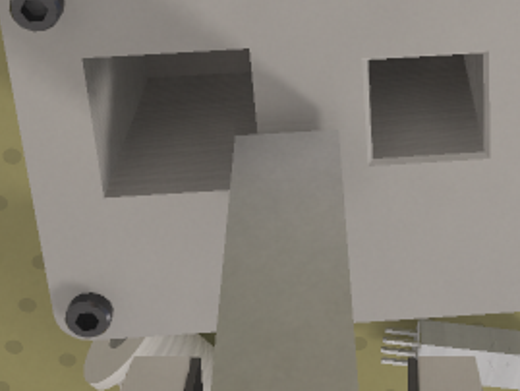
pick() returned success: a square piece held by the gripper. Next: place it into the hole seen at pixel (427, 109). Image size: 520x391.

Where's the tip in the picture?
(288, 176)

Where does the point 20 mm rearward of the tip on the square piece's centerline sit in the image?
(288, 289)

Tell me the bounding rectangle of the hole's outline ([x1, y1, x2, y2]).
[367, 55, 485, 162]

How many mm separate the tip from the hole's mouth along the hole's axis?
2.2 mm

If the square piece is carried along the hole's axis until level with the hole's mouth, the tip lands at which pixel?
(289, 165)

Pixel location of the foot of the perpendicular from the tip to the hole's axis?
(428, 119)

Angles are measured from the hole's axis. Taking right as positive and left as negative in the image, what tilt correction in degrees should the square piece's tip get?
3°

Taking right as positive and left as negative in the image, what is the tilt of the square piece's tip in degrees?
-3°

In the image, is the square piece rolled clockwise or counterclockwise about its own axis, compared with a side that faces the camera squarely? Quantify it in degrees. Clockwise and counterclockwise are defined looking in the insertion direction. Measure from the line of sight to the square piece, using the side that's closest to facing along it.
2 degrees counterclockwise

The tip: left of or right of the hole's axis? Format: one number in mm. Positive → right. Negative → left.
-19.4

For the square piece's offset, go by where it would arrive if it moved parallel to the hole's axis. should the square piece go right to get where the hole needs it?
yes

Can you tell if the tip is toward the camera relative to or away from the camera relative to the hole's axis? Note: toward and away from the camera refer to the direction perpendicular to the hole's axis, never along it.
away

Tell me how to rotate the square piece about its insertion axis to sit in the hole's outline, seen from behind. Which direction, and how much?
Counterclockwise, 2 degrees

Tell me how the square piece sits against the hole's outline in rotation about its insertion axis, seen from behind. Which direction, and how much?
Clockwise, 2 degrees
